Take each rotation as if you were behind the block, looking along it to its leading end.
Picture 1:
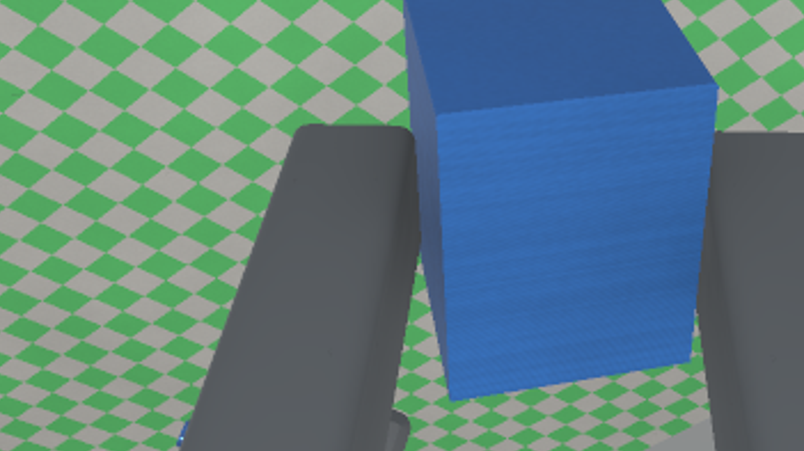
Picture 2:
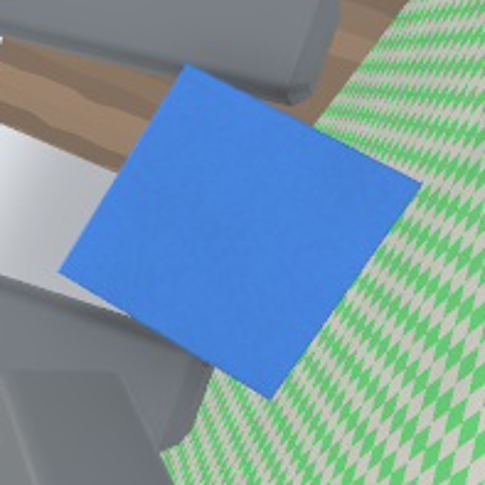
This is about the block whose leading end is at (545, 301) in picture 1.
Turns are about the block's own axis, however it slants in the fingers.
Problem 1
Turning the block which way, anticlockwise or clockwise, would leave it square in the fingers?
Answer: clockwise
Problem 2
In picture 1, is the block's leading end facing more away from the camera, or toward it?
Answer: away
